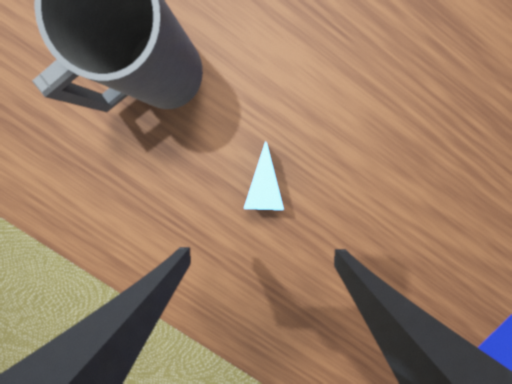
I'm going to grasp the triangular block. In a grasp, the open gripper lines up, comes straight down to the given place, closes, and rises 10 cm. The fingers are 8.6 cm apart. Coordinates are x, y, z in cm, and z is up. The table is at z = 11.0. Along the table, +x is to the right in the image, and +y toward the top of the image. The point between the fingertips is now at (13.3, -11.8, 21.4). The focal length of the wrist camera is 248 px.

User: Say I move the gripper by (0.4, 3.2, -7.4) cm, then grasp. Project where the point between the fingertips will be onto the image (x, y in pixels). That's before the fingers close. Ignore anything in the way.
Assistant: (267, 186)

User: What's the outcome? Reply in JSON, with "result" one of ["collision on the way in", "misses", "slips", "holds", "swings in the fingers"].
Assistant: {"result": "holds"}

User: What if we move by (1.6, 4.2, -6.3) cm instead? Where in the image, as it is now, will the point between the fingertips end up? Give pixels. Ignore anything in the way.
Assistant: (281, 176)
